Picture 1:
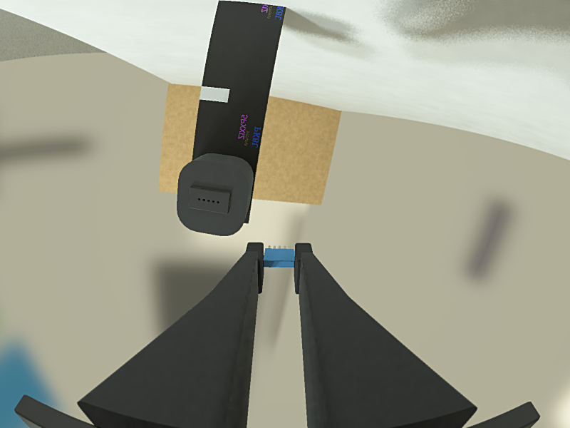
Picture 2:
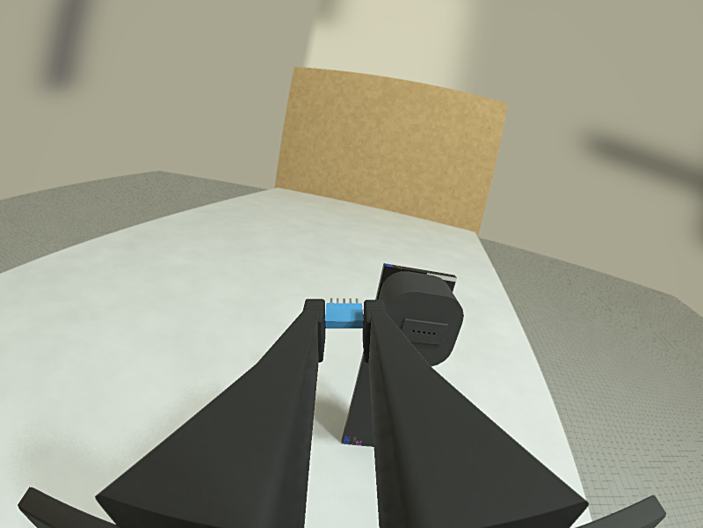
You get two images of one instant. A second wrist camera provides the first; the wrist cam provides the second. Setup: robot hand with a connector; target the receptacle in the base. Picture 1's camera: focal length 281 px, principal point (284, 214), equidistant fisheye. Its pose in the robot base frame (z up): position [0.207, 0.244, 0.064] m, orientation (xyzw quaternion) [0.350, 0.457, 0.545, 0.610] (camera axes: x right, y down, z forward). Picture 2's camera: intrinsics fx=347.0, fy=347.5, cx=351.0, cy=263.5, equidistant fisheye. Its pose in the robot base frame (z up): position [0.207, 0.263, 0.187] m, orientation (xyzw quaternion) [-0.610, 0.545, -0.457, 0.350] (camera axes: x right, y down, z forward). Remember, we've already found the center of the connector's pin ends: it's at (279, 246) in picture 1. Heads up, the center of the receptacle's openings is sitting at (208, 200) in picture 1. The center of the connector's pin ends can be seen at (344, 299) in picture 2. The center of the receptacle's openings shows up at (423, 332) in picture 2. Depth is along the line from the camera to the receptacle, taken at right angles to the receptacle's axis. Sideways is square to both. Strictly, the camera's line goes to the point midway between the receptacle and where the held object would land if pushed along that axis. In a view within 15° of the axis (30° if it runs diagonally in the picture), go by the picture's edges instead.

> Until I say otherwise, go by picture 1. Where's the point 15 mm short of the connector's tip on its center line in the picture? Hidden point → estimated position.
(279, 260)

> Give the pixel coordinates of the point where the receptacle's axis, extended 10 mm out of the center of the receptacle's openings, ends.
(203, 207)

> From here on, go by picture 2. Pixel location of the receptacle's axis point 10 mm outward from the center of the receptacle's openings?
(428, 344)

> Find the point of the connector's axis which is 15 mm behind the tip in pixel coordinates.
(344, 318)

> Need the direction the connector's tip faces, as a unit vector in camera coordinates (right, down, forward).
[-0.02, -0.39, 0.92]

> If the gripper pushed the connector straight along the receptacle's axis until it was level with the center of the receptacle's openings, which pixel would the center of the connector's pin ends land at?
(344, 290)

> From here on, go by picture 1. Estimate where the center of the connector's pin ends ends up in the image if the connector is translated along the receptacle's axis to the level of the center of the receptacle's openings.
(279, 239)

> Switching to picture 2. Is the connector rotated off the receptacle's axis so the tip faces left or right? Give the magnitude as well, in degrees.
left, 0.1°

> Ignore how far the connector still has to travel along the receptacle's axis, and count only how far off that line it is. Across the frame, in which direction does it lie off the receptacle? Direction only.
left

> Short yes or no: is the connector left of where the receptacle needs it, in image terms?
Yes

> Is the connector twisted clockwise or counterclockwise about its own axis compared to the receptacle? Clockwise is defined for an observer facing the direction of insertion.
counterclockwise

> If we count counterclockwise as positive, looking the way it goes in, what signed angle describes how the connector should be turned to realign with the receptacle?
-8.8°

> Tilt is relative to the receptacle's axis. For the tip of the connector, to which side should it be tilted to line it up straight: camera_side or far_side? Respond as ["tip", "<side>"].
["tip", "far_side"]

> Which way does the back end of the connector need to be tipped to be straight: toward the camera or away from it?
The back end needs to be tipped toward the camera.

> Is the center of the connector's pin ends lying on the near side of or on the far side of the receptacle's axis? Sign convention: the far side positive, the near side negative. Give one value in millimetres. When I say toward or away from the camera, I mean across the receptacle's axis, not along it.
-29.1

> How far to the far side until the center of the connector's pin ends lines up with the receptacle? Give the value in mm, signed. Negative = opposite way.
29.1
